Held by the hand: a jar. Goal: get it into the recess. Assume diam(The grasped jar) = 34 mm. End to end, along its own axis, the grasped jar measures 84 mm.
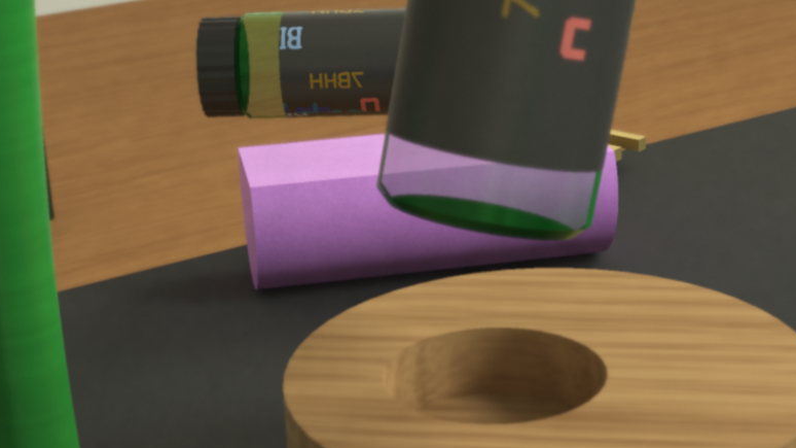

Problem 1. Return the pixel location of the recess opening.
[494, 372]
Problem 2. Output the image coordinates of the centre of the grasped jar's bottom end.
[481, 216]
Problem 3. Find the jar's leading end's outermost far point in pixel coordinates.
[478, 200]
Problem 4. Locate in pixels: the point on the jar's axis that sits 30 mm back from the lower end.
[516, 24]
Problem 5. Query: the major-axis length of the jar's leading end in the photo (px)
192 px
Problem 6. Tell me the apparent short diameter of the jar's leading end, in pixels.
31 px
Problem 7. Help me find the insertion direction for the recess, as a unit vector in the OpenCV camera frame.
[0.04, 0.93, 0.37]
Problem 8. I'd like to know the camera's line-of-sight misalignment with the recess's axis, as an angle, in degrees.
65°
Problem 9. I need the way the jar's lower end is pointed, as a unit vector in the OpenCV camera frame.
[-0.17, 0.96, 0.20]
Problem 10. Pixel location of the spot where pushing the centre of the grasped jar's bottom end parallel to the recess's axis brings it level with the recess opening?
[485, 368]
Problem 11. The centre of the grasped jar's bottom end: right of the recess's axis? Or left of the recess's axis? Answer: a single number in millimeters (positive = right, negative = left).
-1.4
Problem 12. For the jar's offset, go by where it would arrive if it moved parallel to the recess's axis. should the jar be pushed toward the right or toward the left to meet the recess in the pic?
toward the right
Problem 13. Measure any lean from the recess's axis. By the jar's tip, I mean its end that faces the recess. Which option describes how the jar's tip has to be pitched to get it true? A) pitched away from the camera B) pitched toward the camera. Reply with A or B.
A
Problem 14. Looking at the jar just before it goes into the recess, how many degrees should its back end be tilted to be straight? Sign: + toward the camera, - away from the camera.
+10°
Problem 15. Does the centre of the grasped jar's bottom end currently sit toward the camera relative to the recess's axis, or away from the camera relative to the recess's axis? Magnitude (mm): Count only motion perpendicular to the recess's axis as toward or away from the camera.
Away, 1.8 mm
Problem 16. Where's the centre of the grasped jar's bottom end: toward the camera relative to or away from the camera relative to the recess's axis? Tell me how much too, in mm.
Away, 1.8 mm
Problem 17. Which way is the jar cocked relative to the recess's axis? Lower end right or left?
Left
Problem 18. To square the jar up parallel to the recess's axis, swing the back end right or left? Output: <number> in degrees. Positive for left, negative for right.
12
